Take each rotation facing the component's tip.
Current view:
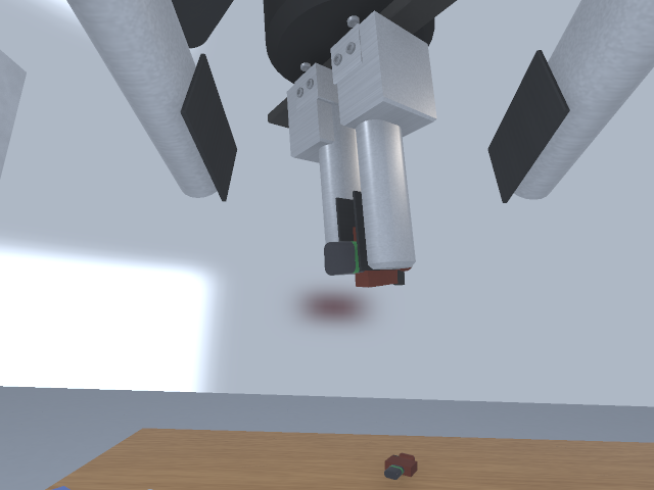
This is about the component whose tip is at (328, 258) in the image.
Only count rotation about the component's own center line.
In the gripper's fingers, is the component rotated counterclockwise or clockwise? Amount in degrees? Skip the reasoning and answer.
Clockwise, 7 deg
